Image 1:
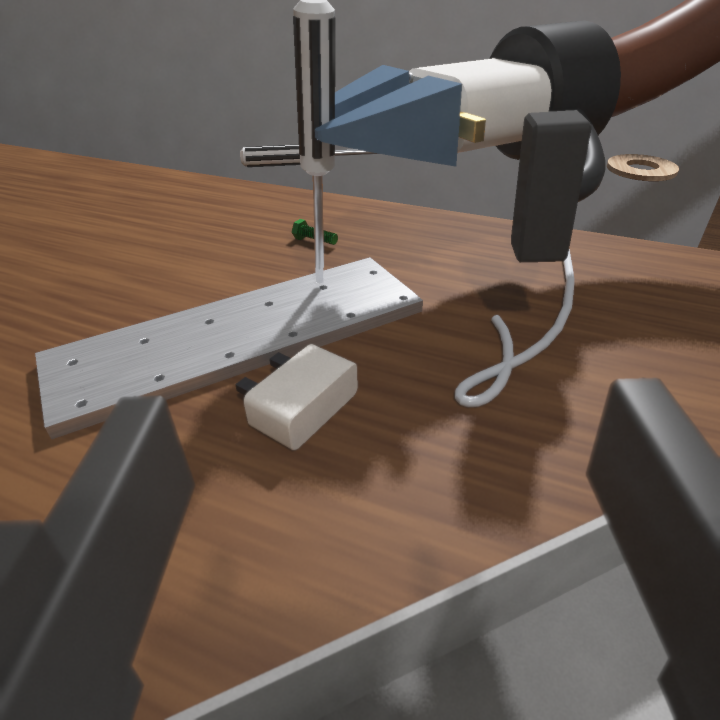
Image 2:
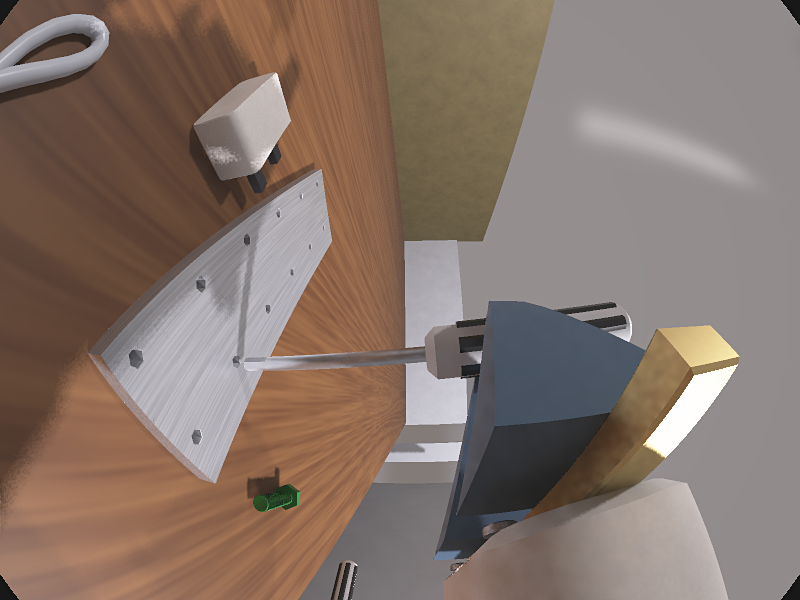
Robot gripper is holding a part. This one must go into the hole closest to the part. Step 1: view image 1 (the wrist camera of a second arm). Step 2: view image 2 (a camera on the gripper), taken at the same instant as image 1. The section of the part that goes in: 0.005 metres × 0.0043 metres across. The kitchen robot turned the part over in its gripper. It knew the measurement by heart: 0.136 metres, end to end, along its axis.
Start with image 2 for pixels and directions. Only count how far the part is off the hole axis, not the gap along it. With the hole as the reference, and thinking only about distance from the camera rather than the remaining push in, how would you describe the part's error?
Further from the camera than the target
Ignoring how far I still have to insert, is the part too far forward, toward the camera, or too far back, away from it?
It's too far back.
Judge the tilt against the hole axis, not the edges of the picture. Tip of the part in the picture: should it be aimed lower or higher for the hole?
higher
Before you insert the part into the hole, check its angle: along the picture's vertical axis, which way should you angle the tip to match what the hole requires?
Up
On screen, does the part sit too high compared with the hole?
No
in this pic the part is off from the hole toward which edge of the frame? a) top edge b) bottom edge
b
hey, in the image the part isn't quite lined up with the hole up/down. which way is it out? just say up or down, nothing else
down
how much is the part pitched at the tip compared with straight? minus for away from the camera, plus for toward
-4°
